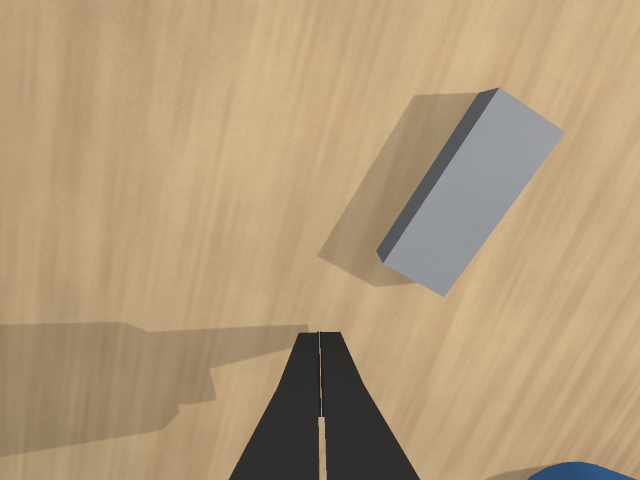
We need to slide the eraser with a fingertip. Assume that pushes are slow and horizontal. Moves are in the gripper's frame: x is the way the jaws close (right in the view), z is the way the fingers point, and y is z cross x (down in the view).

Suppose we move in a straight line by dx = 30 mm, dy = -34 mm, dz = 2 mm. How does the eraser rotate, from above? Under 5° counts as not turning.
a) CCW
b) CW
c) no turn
c
